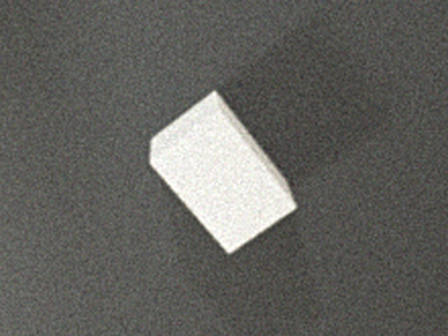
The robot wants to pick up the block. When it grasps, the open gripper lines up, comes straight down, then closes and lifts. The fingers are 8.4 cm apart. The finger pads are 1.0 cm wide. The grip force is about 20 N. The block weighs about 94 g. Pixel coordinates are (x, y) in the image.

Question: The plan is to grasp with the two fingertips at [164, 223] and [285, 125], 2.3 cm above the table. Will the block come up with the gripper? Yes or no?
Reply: Yes
